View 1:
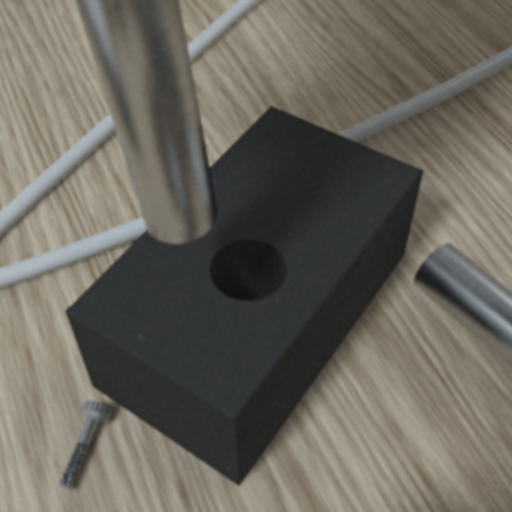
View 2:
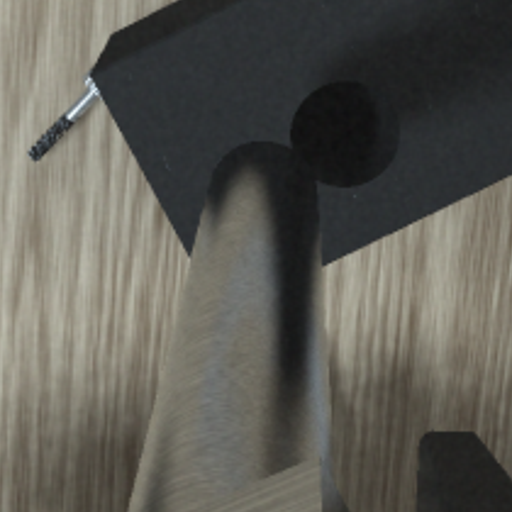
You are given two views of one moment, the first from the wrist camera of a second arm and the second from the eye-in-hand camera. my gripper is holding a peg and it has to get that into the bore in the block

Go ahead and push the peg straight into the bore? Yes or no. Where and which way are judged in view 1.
No. Swing the peg's rear end 4° to the right, pivoting on its tip. Shift the peg 13.4 mm to the right and 5.8 mm further from the camera. Then push it straight in.
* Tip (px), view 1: [180, 213]
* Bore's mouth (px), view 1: [248, 269]
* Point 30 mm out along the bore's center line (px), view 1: [245, 177]
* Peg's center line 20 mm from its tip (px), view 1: [162, 141]
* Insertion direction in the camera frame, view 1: [0.04, 0.64, 0.77]
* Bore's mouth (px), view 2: [345, 134]
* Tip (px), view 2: [262, 193]
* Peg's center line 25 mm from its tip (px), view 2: [255, 271]
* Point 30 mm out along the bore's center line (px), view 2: [373, 200]
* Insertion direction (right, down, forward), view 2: [-0.01, -0.16, 0.99]
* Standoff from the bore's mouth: 27.1 mm
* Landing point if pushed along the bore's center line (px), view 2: [255, 135]
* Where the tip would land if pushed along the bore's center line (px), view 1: [191, 294]
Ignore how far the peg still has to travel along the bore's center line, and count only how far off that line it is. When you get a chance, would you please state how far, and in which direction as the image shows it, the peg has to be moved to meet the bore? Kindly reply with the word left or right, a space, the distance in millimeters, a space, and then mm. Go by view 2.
right 14.0 mm
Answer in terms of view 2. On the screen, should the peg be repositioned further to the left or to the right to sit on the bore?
It should be repositioned further to the right.
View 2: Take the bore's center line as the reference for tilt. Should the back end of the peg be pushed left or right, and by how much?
Right, 4°
